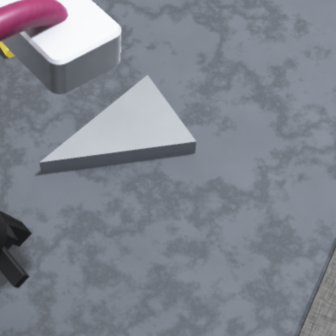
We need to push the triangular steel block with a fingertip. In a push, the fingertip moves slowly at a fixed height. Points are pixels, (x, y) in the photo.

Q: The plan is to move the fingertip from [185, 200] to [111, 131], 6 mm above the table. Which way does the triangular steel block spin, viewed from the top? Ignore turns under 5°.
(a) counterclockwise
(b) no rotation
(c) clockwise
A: c
